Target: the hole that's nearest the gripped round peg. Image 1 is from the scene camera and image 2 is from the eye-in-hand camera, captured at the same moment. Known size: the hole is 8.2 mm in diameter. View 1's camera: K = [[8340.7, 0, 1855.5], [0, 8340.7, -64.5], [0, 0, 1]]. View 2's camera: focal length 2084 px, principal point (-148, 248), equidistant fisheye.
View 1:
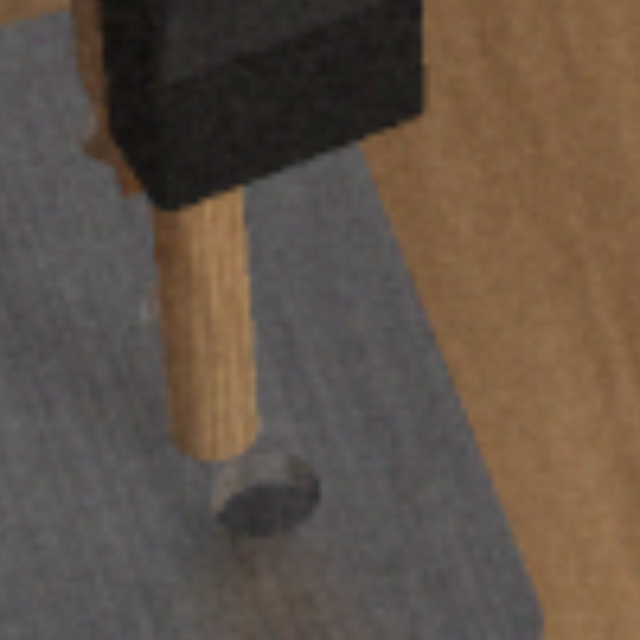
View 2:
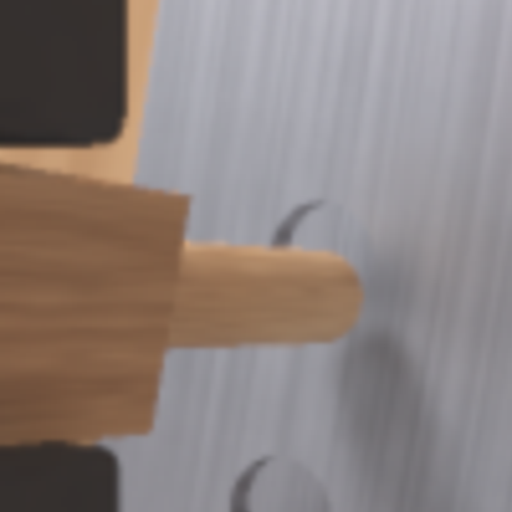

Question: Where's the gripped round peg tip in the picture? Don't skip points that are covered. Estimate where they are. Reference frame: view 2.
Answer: (321, 297)
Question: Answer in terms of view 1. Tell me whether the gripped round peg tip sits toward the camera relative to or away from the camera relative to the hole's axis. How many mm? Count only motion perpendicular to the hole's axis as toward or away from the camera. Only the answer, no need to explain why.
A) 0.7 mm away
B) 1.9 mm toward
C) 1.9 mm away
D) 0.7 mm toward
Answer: C
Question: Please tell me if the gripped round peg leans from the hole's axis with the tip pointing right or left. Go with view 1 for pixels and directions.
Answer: left
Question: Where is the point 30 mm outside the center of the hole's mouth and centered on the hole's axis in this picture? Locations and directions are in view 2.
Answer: (148, 261)
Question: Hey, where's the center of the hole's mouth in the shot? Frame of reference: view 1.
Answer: (265, 494)
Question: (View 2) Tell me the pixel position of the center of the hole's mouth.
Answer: (321, 256)
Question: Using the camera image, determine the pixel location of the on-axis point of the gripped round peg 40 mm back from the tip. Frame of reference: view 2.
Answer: (45, 293)
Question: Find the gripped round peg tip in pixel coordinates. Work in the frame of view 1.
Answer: (214, 429)
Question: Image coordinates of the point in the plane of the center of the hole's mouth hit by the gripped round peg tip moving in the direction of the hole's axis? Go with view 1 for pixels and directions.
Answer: (220, 480)
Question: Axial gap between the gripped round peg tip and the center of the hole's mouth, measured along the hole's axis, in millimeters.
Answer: 6.2 mm
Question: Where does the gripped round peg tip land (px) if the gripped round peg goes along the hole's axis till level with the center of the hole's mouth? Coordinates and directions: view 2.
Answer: (350, 294)
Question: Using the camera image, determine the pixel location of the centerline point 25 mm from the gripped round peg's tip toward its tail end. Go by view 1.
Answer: (198, 219)
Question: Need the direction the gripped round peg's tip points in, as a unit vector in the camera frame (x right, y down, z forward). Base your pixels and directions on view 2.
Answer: [0.57, 0.03, 0.82]
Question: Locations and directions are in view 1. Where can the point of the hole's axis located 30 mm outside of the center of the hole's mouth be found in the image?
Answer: (234, 238)
